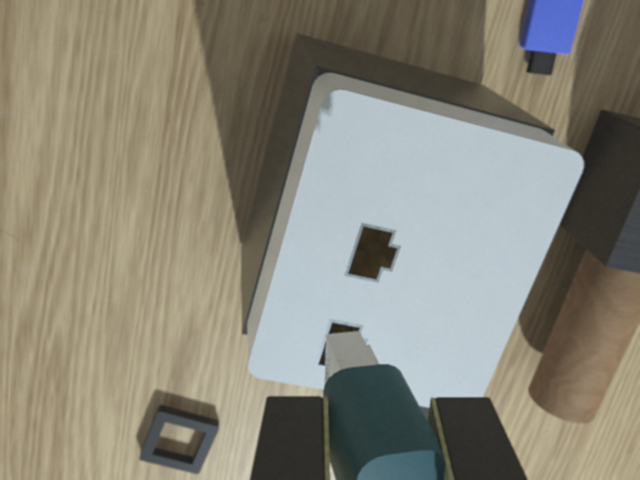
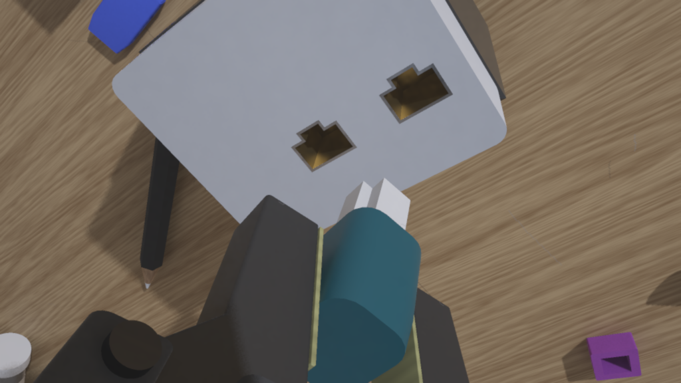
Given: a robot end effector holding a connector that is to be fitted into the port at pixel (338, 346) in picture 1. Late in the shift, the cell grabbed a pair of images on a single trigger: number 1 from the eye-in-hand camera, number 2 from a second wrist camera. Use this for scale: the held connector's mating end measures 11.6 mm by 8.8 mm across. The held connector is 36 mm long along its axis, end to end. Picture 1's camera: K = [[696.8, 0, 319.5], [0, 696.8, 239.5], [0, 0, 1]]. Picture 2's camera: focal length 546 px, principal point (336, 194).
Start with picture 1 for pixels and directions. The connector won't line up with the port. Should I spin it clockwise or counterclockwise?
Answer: Spin it 15° clockwise.
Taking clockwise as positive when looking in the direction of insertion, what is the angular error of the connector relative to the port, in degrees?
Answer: -15°
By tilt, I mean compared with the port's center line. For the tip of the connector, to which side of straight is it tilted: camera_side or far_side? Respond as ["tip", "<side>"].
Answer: ["tip", "camera_side"]
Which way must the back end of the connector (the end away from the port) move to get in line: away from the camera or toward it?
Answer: Toward it
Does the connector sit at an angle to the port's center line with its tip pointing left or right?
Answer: left
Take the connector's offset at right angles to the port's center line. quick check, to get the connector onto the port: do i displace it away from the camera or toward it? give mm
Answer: away from the camera, 13.4 mm
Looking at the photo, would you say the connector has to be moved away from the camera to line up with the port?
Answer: Yes
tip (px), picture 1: (341, 357)
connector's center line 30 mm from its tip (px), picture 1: (387, 466)
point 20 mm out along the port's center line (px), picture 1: (351, 398)
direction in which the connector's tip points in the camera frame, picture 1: [-0.21, -0.42, 0.88]
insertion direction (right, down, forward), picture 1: [-0.11, -0.40, 0.91]
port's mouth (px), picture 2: (415, 94)
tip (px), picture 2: (376, 206)
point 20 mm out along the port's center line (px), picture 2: (413, 142)
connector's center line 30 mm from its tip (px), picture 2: (346, 316)
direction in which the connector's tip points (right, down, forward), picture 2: [0.20, -0.50, 0.84]
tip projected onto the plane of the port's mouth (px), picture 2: (385, 142)
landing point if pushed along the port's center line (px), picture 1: (327, 297)
